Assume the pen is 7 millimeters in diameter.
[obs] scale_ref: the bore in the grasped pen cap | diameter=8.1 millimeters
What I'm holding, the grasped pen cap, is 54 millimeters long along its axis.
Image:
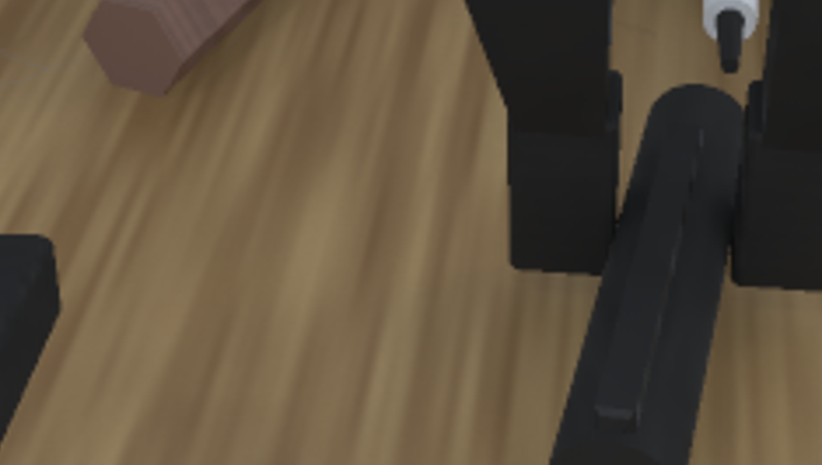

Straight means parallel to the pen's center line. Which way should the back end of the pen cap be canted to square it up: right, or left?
It should be canted right.
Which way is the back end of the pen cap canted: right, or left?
It's canted left.
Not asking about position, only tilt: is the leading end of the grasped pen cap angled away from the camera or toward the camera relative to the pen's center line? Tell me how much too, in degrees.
away, 2 deg
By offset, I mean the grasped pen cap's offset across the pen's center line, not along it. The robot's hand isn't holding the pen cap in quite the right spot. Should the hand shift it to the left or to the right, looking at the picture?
It should shift it to the right.
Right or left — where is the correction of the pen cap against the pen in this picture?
Right
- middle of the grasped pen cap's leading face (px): (699, 126)
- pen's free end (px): (730, 66)
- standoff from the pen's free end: 12.1 mm
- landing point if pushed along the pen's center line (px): (700, 64)
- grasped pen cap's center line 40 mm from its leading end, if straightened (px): (694, 389)
